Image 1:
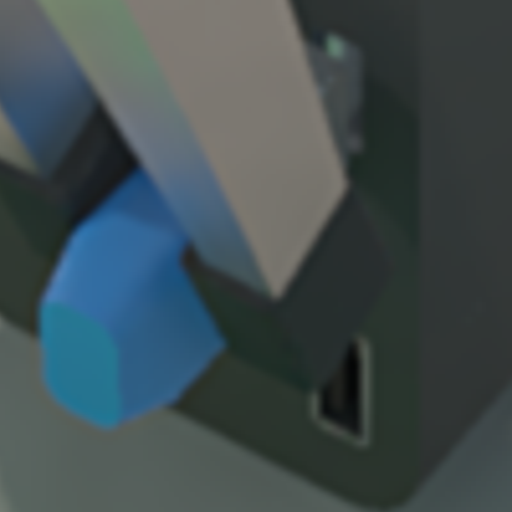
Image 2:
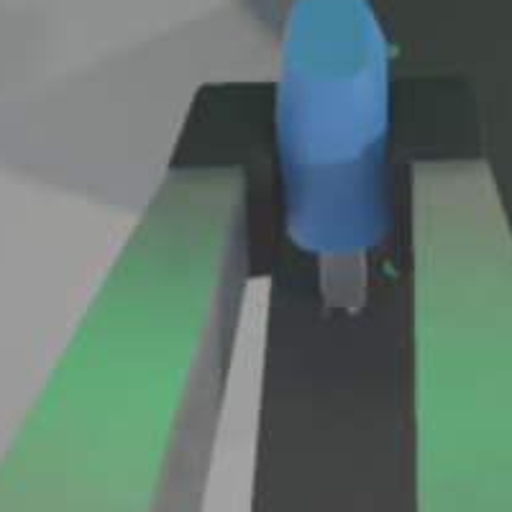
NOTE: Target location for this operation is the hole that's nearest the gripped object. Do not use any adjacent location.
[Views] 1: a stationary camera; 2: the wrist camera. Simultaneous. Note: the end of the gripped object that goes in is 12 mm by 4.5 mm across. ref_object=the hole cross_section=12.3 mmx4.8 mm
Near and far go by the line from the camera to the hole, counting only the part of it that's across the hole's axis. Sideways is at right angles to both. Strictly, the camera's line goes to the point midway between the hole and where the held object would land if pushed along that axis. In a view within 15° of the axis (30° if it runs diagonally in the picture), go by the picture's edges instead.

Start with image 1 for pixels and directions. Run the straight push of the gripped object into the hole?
Yes. It's lined up and straight, so push it straight in.
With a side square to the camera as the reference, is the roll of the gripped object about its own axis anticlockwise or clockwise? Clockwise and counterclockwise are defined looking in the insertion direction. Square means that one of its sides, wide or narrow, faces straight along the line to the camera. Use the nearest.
Anticlockwise
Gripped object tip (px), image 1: [327, 102]
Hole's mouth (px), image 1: [337, 91]
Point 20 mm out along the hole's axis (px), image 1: [196, 241]
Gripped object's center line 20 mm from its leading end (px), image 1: [185, 252]
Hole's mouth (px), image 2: [346, 270]
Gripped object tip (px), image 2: [345, 261]
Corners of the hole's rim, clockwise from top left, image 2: [327, 226], [368, 224], [367, 317], [322, 318]
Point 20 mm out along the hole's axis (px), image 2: [336, 147]
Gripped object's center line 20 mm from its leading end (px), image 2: [336, 137]
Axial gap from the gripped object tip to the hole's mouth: 1 mm
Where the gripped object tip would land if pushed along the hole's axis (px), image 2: [346, 270]
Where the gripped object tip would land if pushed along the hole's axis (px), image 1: [337, 91]
